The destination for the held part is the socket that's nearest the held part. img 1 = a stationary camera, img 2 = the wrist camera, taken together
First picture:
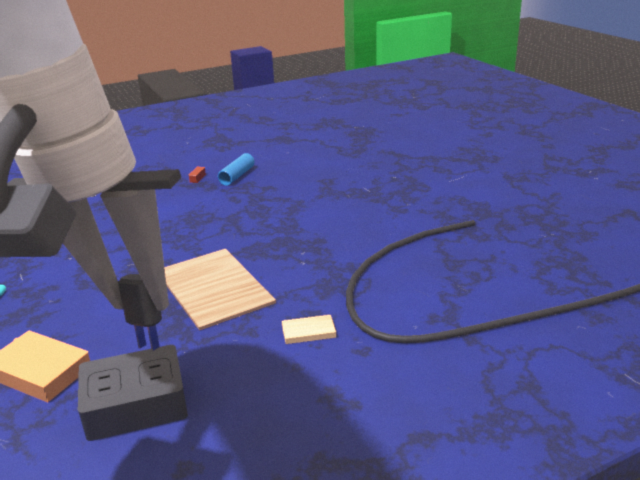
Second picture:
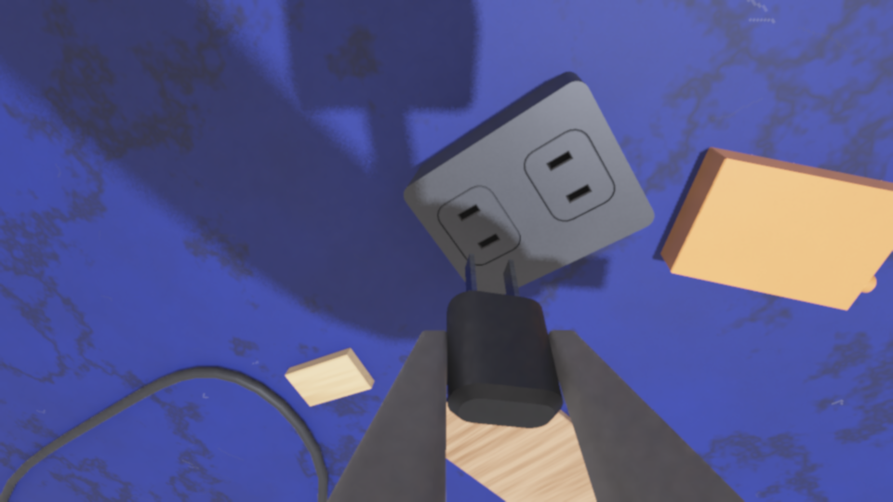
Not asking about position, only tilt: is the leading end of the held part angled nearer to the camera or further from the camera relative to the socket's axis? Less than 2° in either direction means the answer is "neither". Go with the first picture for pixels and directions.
Nearer

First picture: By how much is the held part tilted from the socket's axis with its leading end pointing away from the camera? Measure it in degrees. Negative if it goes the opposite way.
-16

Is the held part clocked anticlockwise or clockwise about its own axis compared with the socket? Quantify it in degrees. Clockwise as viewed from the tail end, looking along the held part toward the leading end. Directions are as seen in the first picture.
43° anticlockwise

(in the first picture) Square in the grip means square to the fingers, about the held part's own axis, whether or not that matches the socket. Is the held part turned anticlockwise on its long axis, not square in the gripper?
No

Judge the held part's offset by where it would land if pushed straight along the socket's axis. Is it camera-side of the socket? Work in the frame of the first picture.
No.

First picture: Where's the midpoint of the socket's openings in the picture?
(155, 371)

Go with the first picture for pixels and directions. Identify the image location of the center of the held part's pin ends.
(149, 348)

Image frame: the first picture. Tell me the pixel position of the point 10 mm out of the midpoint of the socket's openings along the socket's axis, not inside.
(152, 360)

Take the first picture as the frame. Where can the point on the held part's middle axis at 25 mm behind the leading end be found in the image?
(142, 313)

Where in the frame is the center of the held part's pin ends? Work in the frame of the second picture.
(488, 263)

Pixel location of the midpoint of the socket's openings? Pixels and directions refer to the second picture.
(479, 227)

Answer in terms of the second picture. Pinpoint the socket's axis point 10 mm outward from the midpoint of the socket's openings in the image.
(476, 240)

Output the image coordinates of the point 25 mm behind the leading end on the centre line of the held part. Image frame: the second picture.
(496, 324)

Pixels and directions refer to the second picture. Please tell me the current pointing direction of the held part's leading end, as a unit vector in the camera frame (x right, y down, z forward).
[-0.01, -0.66, 0.75]

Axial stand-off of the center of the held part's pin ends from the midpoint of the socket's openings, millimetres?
16.2 mm

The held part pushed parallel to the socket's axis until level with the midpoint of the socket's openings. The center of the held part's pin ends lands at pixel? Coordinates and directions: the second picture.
(491, 240)

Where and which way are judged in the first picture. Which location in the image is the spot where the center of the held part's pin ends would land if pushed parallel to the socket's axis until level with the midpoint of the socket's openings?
(152, 366)
